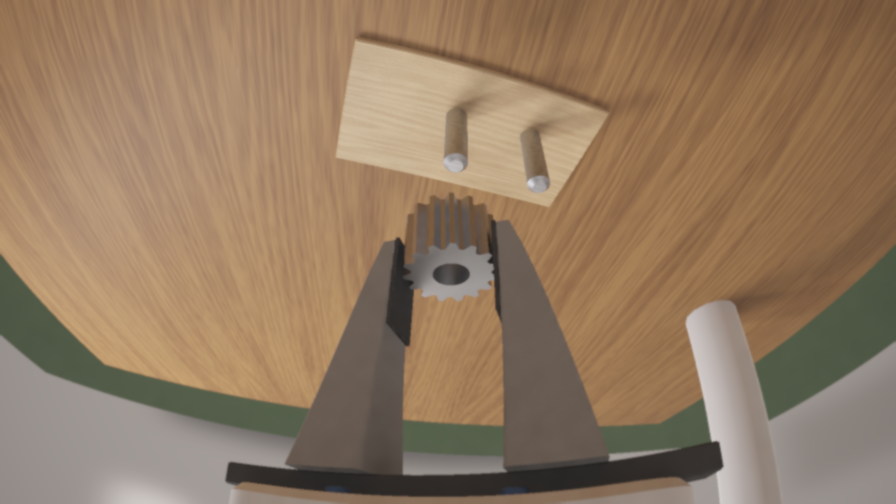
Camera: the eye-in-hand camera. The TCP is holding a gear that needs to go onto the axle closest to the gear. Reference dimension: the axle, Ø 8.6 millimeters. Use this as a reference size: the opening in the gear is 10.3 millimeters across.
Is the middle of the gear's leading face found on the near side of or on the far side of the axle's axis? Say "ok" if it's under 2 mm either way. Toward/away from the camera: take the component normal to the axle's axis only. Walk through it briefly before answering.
Leading end at [449, 225], axle at [455, 166]
Gap along the axis ≈ 28.3 mm
Pushed straight on, it lands at [451, 164]
Its miss has a component of 2.2 px to the near side
Scale that way ≈ 2.22 px/mm
Offset = 2.2 / 2.22 = 1.0 mm
Answer: ok

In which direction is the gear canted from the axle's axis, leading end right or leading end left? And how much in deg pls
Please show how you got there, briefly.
Leading end at [449, 225]
10 mm back along its center line: [450, 251]
If it were straight, that would be at [449, 251]
The difference has a component of 1.4 px right
At about 3.54 px/mm, that's 1.4 / 3.54 = 0.4 mm
Its back end leans asin(0.4 / 10) = 2° that way, so its leading end points left
Answer: Left, 2°

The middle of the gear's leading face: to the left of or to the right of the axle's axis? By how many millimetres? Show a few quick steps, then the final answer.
Leading end at [449, 225], axle at [455, 166]
Gap along the axis ≈ 28.3 mm
Pushed straight on, it lands at [451, 164]
Its miss has a component of 4.1 px left
Scale that way ≈ 2.91 px/mm
Offset = 4.1 / 2.91 = 1.4 mm
Answer: Left, 1.4 mm

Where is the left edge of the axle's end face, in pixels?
[448, 166]

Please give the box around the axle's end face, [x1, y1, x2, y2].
[448, 160, 463, 171]

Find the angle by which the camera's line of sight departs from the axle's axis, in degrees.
40°

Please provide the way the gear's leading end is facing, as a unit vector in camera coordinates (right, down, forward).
[-0.02, -0.77, 0.63]

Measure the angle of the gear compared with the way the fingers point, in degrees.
2°

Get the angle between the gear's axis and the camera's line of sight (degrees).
47°
